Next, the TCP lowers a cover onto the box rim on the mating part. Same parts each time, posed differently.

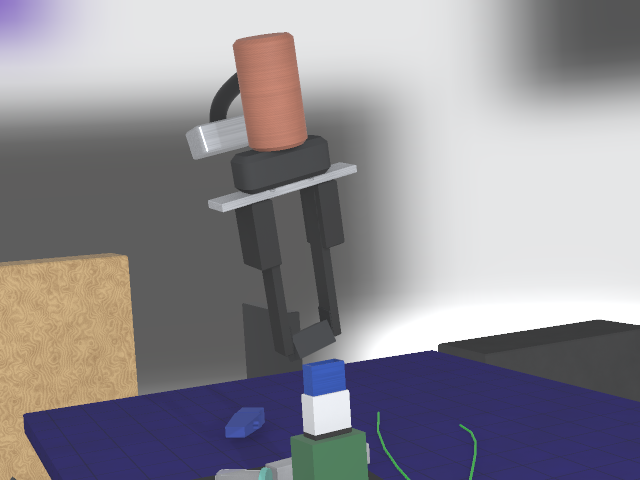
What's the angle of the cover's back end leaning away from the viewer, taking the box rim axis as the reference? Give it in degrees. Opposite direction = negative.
5.3
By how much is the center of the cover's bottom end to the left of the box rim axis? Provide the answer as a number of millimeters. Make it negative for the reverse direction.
7.2

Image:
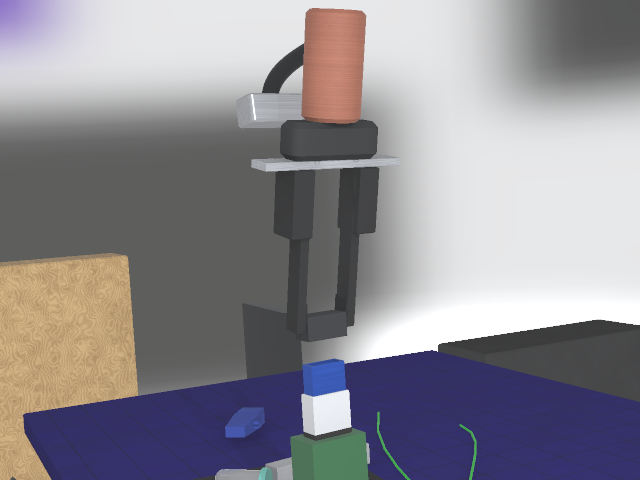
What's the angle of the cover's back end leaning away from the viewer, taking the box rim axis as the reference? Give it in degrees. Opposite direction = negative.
0.0
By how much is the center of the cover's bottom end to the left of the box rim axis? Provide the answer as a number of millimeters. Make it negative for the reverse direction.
0.0

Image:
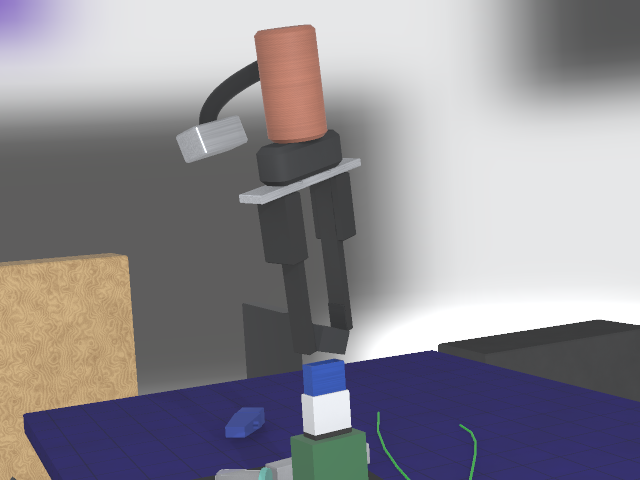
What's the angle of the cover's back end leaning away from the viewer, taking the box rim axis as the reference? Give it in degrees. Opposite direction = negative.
6.7

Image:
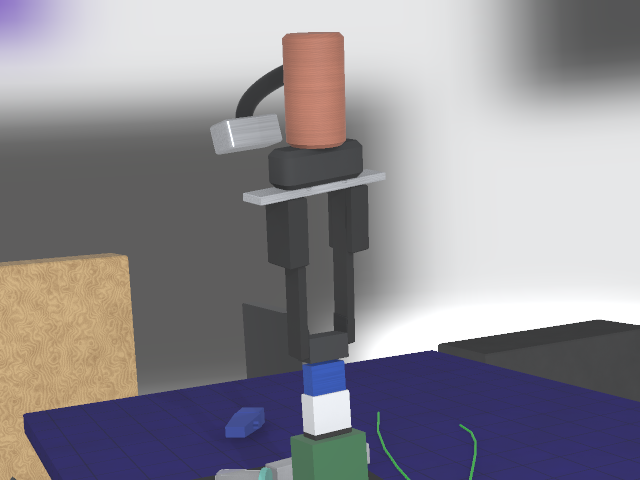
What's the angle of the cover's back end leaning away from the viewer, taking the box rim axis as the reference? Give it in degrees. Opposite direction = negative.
0.2
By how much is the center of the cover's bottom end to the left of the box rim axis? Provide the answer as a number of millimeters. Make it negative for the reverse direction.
-0.2

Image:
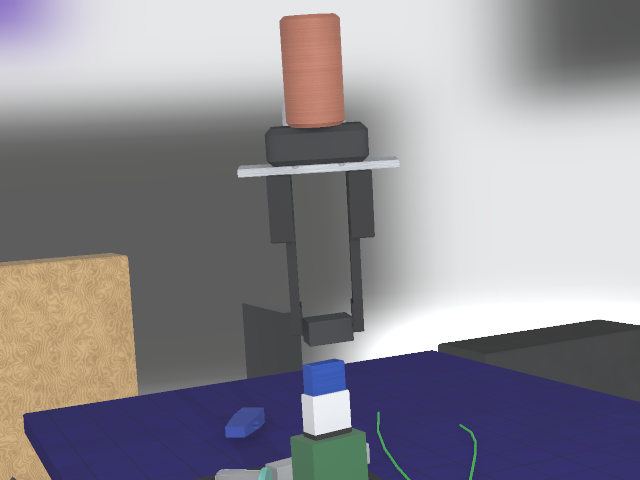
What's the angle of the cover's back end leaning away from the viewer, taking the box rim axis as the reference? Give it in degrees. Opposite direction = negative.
-6.4
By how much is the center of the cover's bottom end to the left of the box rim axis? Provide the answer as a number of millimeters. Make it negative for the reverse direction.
-5.1

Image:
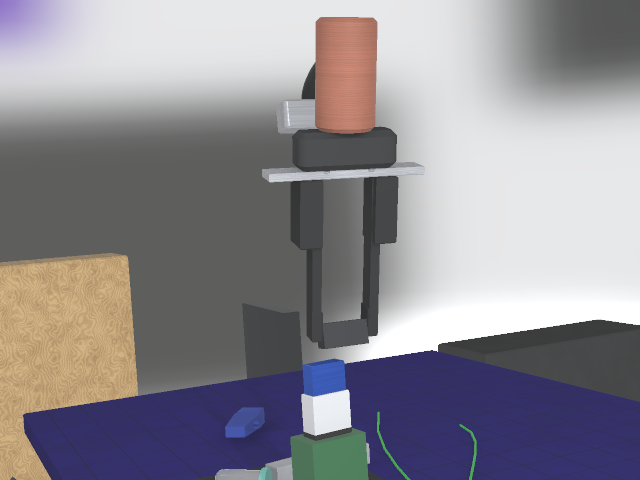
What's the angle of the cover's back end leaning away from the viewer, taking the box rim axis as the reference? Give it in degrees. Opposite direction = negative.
6.7
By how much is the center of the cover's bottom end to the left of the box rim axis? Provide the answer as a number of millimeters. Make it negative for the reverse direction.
-16.4
